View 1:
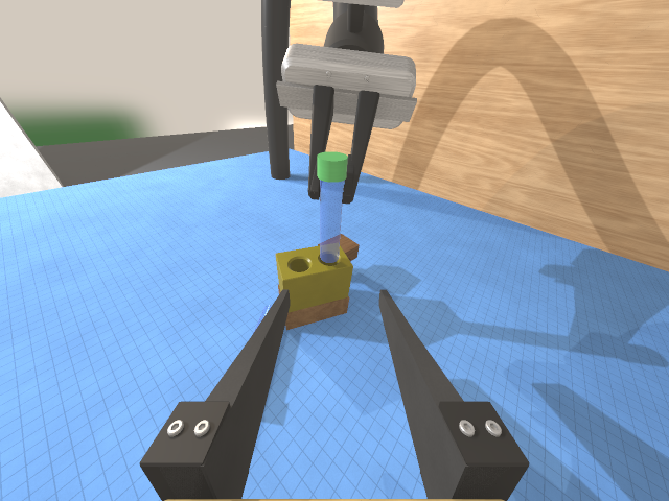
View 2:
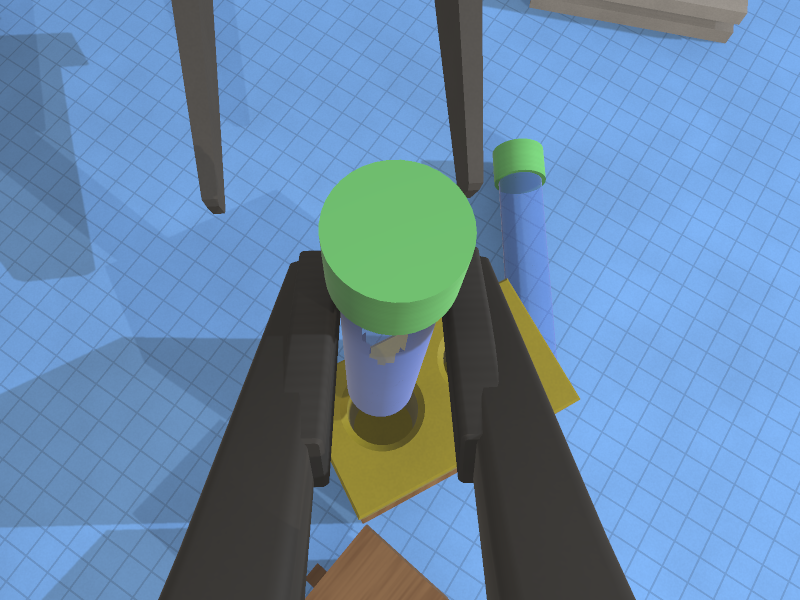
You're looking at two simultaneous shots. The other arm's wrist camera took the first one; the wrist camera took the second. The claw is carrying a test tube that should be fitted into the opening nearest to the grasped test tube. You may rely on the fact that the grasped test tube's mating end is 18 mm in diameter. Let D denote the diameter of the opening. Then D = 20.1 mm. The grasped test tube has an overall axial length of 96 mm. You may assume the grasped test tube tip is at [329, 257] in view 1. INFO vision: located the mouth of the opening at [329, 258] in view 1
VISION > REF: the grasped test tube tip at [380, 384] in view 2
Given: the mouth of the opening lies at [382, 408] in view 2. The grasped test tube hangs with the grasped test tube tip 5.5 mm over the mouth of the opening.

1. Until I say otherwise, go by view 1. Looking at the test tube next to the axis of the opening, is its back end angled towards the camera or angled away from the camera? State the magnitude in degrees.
2 deg towards

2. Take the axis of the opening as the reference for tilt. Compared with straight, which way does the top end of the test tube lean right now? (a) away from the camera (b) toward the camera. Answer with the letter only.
b

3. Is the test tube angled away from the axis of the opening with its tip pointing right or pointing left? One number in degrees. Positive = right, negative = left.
2

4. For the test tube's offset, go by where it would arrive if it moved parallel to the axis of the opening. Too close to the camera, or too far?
Too close.

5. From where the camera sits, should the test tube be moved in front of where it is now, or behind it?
behind

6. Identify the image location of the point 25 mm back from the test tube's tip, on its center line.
[330, 237]

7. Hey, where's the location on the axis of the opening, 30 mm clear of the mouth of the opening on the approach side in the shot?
[331, 233]

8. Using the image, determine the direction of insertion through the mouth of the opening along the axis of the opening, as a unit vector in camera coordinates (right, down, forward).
[-0.07, 0.78, 0.62]

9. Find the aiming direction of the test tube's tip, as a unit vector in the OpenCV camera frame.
[-0.04, 0.77, 0.64]

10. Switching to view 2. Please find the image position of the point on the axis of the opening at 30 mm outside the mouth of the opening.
[381, 388]

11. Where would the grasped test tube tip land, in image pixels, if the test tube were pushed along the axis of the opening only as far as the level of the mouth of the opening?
[380, 388]

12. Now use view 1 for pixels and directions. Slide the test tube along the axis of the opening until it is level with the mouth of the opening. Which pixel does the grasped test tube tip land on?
[329, 261]
